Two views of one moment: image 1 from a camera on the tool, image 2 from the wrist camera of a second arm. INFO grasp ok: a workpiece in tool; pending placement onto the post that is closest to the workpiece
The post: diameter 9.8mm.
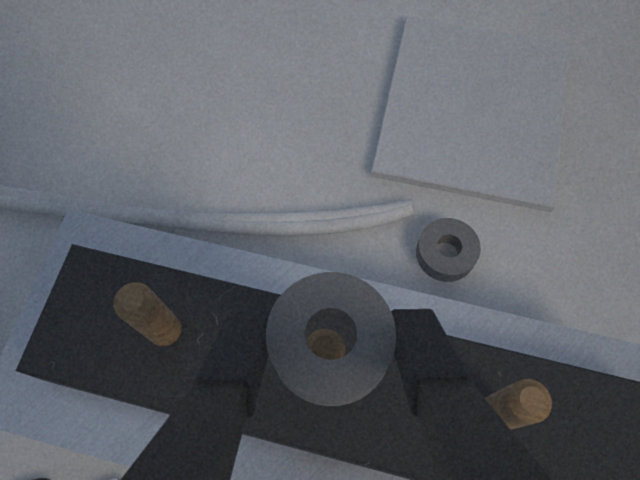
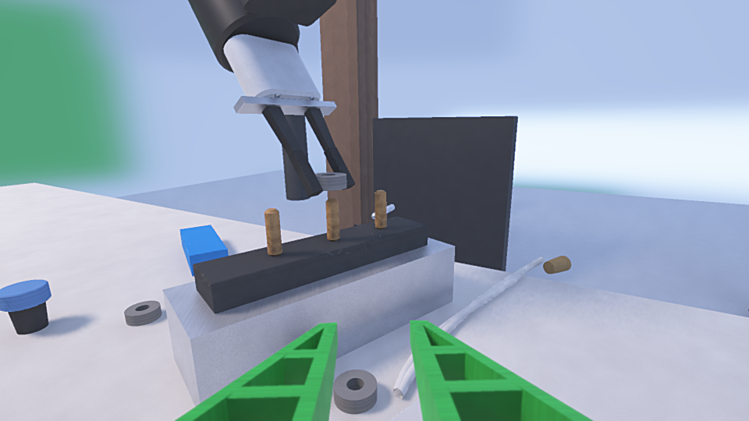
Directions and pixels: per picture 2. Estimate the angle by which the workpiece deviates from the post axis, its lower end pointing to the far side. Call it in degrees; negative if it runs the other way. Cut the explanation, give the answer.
-0.4
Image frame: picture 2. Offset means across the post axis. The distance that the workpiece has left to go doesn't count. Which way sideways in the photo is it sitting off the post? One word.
left
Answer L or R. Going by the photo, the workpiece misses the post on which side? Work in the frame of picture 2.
L
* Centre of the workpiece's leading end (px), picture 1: [331, 343]
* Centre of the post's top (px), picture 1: [324, 347]
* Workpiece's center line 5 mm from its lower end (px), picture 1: [330, 338]
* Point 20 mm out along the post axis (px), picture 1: [324, 327]
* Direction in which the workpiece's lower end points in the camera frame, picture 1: [0.02, 0.38, 0.93]
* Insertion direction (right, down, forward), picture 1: [0.01, 0.38, 0.93]
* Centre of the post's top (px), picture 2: [331, 198]
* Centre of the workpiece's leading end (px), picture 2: [329, 187]
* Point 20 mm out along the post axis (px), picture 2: [330, 172]
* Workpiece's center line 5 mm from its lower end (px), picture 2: [328, 181]
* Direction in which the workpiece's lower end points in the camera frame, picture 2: [0.01, 0.97, 0.24]
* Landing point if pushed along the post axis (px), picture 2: [329, 199]
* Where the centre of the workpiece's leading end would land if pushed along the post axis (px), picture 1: [330, 351]
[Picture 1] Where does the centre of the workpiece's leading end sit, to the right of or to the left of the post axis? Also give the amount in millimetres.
1.4 mm right
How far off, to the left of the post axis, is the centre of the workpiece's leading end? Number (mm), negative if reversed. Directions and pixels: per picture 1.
-1.4
